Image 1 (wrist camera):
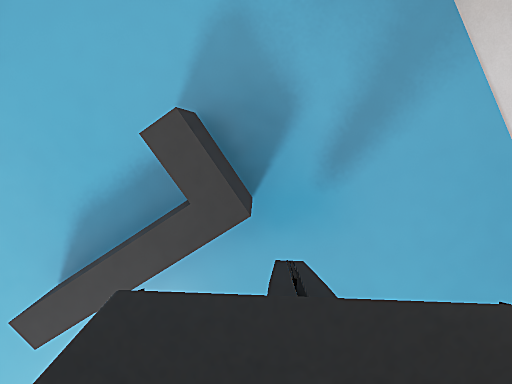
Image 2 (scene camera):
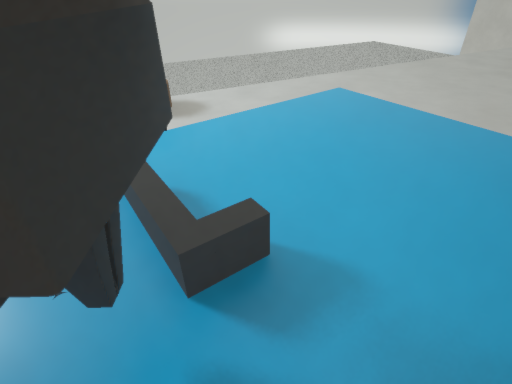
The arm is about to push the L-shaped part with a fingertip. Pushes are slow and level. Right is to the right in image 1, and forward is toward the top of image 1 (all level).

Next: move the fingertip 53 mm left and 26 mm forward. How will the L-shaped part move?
It slides, and turns counterclockwise by about 20° (seen from above).
